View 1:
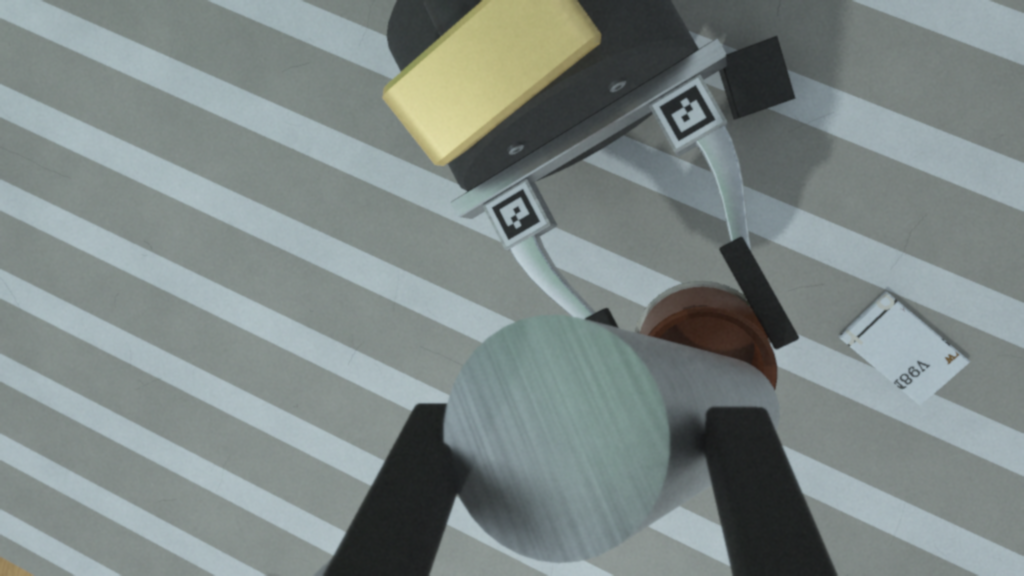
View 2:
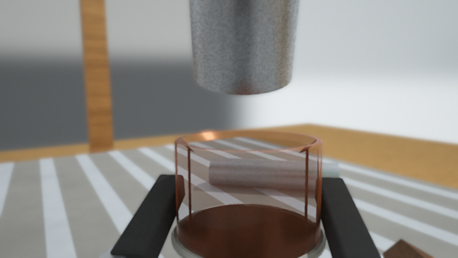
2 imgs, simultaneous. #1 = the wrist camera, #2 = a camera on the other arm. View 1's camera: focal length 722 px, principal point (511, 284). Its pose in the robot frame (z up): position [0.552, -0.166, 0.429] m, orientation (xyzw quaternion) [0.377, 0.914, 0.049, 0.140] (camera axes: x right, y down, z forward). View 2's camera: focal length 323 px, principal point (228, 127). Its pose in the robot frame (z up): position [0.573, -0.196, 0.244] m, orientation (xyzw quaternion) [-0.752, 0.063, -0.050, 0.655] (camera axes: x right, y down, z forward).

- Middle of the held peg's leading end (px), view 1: (723, 410)
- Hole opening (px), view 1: (705, 373)
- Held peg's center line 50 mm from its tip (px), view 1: (681, 416)
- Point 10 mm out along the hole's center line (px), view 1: (707, 386)
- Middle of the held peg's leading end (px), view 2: (242, 74)
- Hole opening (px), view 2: (247, 138)
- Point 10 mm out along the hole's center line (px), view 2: (247, 100)
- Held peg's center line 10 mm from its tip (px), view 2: (243, 38)
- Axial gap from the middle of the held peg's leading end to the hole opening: 17.0 mm
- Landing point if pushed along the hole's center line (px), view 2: (242, 135)
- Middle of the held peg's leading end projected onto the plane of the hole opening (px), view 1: (718, 386)

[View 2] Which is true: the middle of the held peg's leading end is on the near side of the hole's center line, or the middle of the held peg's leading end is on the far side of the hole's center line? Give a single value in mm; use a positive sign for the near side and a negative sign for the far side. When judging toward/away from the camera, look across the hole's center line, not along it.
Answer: -5.1

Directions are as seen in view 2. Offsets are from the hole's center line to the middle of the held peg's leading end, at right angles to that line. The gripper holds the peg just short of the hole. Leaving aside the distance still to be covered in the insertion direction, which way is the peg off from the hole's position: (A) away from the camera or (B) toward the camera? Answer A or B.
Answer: A

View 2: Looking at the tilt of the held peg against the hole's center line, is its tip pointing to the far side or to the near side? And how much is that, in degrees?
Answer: Far side, 24 deg

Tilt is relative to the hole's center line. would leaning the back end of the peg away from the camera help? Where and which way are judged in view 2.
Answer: yes

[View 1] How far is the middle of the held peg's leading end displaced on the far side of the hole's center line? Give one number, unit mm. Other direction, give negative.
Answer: 4.3
